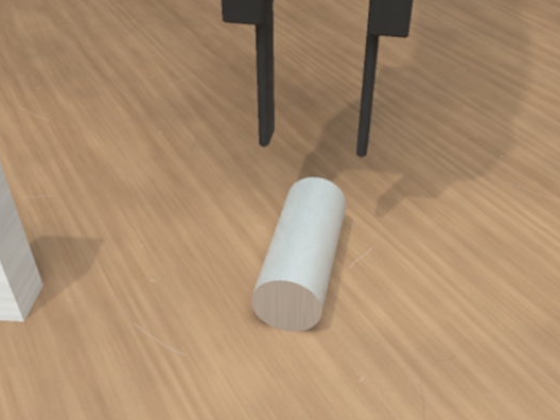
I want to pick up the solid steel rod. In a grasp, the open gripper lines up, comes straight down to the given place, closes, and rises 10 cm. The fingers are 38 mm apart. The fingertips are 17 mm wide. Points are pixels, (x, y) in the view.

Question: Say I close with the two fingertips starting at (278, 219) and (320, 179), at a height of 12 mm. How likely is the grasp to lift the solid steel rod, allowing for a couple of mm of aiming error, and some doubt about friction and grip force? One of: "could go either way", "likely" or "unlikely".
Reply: unlikely
